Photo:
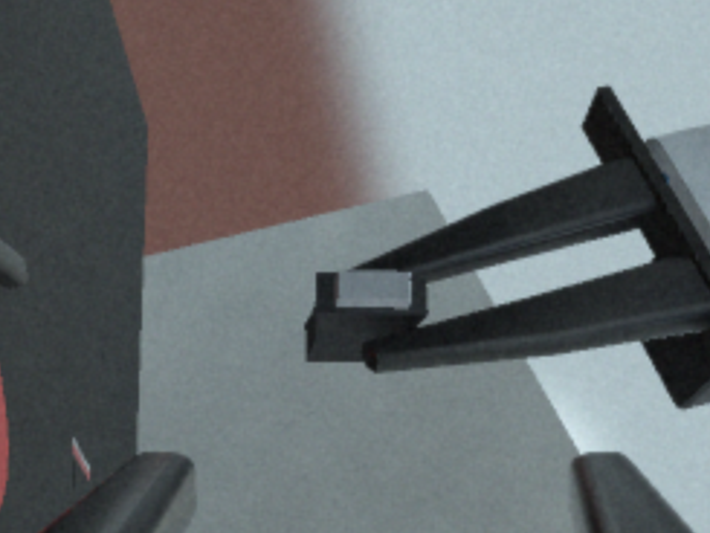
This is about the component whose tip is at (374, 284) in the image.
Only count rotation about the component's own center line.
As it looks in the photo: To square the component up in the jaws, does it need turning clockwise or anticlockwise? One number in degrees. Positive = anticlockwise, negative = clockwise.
17.0
